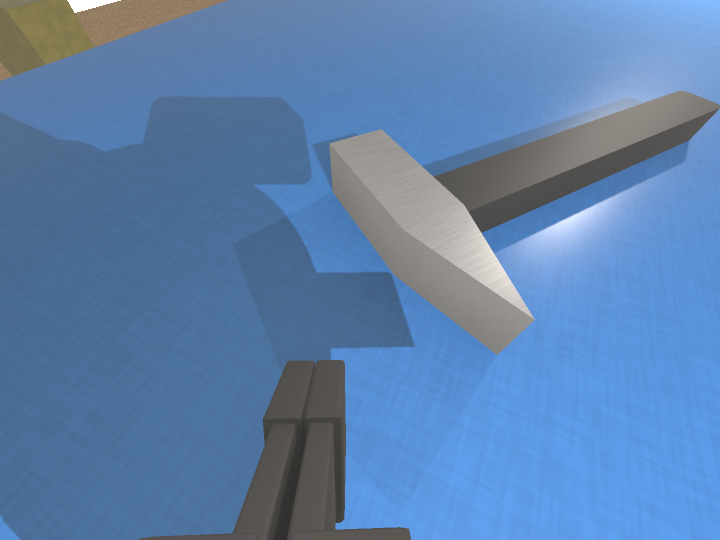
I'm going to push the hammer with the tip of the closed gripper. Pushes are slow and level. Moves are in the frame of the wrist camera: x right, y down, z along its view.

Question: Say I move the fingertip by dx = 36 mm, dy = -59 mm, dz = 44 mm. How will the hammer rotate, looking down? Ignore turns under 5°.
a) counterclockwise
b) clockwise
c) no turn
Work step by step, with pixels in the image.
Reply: The push goes from (317, 403) to (416, 220).
In the image, it goes mostly up.
The center of mass is at (427, 206). Projected to the push's height, it's at (431, 193).
The push's line passes through the center of mass.
Pushing up, through the center of mass, slides it with almost no turn.
Answer: c
